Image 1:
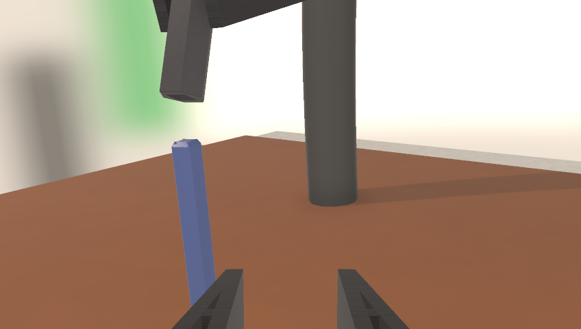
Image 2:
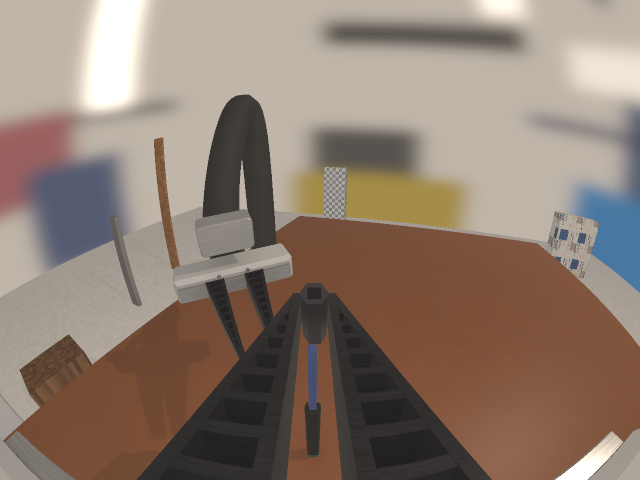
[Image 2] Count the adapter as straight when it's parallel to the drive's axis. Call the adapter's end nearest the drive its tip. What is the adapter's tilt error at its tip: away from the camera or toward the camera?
The tip is off by 22° away from the camera.
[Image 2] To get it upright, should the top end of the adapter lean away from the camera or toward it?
away
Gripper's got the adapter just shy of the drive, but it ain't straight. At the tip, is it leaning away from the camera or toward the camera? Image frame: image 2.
Away
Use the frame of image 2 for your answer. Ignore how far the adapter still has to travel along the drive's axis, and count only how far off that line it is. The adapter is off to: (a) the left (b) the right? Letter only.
b
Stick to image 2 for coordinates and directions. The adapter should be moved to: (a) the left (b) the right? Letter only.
a
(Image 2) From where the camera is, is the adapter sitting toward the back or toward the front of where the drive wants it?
front
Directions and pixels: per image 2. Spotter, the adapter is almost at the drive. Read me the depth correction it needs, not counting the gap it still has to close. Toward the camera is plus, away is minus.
-2.6 mm
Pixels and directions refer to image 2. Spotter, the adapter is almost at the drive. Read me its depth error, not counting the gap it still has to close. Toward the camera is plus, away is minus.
+2.6 mm
